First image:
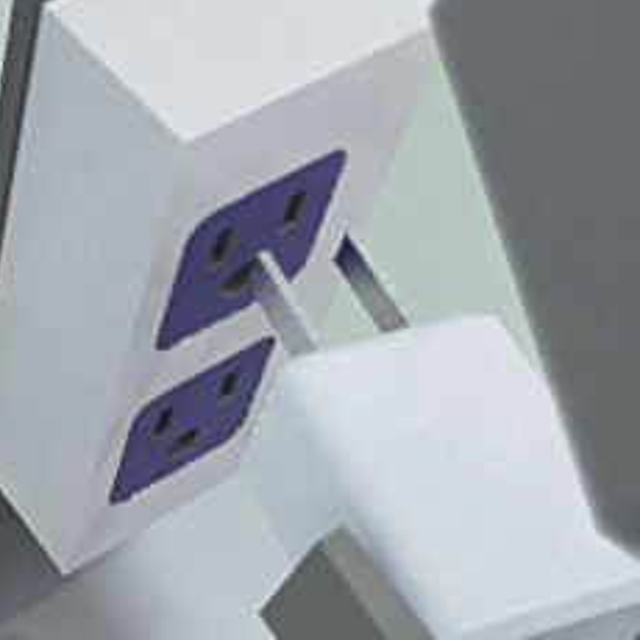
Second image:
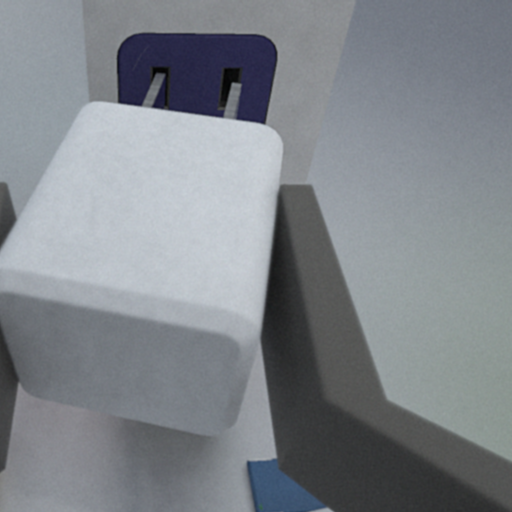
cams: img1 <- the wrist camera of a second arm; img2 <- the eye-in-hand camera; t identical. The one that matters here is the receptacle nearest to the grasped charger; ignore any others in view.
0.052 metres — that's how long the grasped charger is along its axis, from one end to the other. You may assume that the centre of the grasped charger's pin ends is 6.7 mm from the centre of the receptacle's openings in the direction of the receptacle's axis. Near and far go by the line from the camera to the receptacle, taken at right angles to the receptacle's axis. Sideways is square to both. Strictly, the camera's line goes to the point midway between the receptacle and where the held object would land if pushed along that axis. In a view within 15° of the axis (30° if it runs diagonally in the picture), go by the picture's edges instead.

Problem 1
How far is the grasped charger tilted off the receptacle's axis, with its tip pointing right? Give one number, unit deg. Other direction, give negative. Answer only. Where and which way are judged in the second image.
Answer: +14

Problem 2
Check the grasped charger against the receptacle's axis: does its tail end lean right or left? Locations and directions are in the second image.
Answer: Left

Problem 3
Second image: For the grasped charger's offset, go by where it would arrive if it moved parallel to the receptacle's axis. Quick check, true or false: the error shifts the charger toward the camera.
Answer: True

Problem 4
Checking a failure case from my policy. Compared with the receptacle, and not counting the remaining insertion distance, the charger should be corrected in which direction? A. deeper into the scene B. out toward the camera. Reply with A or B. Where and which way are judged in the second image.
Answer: A
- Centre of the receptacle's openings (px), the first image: [249, 252]
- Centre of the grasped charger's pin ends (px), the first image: [289, 276]
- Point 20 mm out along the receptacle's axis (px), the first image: [359, 363]
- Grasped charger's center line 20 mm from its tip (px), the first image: [372, 408]
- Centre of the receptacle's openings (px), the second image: [192, 114]
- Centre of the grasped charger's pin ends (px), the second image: [195, 120]
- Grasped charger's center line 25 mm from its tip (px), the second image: [165, 214]
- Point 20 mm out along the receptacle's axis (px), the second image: [199, 179]
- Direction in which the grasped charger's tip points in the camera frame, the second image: [0.23, -0.73, 0.64]
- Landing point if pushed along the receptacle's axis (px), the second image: [193, 100]
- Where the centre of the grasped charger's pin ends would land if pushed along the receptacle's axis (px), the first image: [253, 240]

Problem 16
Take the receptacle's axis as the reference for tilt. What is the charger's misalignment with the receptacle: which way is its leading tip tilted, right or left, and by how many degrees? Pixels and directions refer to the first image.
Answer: Right, 12 degrees

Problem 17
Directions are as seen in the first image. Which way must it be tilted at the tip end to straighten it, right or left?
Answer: left
